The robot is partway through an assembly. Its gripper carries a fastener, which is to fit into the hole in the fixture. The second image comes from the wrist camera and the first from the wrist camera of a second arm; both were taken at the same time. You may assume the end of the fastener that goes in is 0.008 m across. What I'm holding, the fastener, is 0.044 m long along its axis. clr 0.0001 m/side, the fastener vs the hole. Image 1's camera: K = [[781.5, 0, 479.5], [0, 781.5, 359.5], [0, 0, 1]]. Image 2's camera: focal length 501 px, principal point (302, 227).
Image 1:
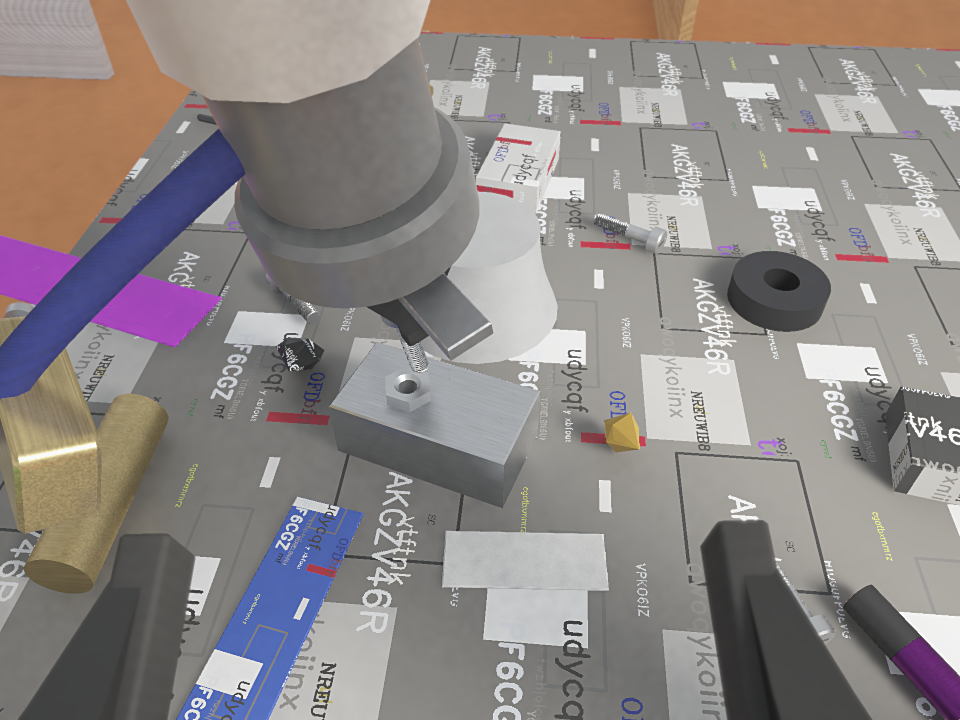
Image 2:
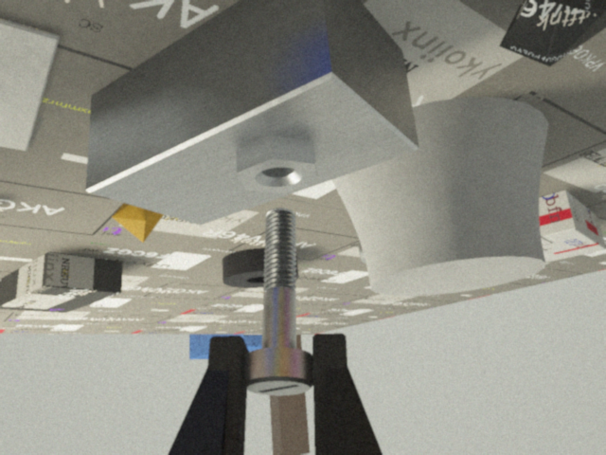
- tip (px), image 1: (419, 365)
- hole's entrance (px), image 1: (407, 383)
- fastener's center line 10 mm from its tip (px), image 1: (414, 352)
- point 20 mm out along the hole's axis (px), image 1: (404, 350)
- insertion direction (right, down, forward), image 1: [0.00, 0.71, 0.71]
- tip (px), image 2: (280, 215)
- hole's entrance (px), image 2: (278, 177)
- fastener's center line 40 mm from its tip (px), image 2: (278, 370)
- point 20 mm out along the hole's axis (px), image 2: (284, 253)
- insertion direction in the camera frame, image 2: [-0.08, -0.95, 0.31]
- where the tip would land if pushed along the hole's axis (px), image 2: (278, 187)
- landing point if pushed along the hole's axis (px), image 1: (420, 378)

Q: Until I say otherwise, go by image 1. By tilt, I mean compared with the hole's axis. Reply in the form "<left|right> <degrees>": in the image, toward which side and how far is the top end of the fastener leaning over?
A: left 9

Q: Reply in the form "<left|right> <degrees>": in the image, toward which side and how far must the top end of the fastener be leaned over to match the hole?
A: right 9

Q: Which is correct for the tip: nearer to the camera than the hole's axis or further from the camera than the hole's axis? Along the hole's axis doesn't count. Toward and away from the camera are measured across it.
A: further

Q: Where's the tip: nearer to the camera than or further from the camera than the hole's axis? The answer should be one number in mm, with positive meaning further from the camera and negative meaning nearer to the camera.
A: 2.5

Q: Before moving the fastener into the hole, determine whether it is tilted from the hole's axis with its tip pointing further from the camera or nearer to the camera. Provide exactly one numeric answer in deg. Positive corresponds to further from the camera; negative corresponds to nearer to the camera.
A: 9

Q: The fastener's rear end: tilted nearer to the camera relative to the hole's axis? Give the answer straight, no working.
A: yes

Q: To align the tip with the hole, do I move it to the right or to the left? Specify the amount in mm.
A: left, 6.0 mm

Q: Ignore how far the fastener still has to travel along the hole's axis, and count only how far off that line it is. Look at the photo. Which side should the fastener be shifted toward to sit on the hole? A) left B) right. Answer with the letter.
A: A
